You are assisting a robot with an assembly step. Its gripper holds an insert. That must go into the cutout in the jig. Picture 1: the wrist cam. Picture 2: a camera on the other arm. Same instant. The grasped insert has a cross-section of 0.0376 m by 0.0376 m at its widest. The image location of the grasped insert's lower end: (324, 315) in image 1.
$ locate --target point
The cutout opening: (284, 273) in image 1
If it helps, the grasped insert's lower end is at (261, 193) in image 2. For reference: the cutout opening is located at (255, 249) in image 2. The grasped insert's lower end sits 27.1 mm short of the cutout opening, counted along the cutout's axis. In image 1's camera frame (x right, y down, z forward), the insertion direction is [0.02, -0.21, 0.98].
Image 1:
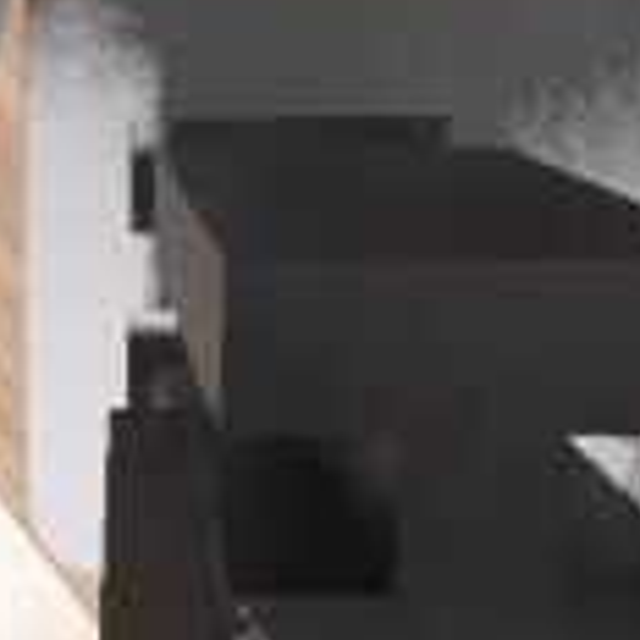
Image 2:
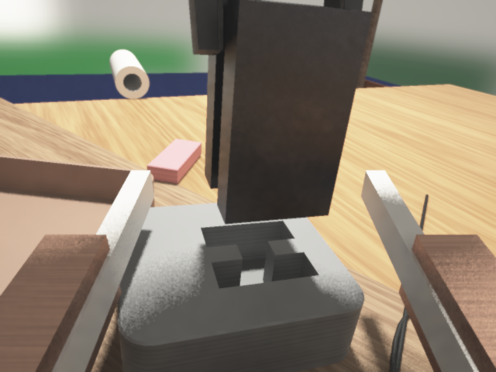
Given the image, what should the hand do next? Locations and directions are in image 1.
It's lined up and straight, so guide it straight in.
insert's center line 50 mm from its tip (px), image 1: (431, 452)
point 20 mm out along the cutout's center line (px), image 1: (310, 307)
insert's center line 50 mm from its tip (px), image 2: (277, 56)
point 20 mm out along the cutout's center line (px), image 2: (260, 208)
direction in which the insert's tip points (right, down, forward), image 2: [-0.09, 0.88, 0.47]
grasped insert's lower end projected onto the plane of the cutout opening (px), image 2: (255, 250)
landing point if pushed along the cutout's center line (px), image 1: (287, 268)

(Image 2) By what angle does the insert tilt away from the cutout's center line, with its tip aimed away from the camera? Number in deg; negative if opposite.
0.1
